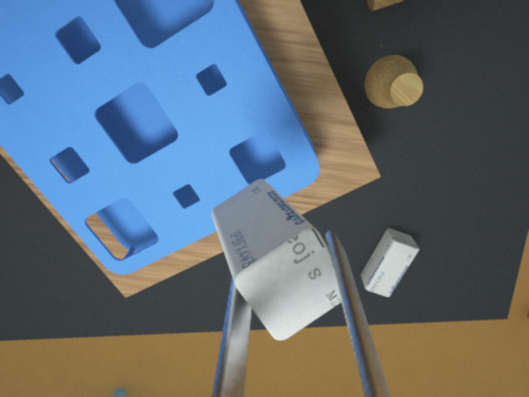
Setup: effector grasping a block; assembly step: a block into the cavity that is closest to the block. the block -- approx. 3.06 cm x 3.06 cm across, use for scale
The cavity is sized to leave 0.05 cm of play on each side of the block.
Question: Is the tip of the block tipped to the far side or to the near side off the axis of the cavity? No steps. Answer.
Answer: Far side
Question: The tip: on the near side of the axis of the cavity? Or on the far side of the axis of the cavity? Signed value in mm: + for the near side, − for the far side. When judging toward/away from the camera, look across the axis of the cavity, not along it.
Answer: 0.0
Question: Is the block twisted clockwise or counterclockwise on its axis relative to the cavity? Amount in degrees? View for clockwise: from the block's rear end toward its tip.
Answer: 0°
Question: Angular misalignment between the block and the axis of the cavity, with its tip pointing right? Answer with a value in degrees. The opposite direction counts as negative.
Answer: -14
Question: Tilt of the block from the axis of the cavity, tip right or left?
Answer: Left
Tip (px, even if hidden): x=251, y=218
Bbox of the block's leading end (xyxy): [210, 177, 291, 257]
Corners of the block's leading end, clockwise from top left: x=210, y=211, x=262, y=177, x=291, y=224, x=242, y=257
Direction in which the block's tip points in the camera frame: [-0.24, -0.29, 0.93]
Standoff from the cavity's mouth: 90.6 mm
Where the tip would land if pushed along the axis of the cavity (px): x=259, y=159
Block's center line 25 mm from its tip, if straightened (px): x=248, y=245
